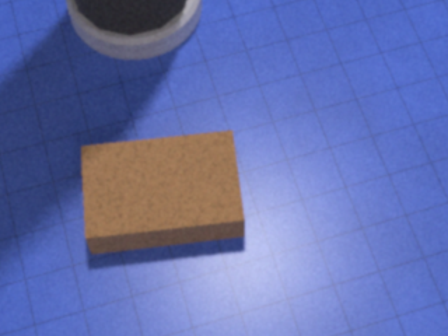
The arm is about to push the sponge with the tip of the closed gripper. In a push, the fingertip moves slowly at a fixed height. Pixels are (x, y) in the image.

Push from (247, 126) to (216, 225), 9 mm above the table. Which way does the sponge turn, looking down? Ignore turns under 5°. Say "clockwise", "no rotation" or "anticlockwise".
clockwise
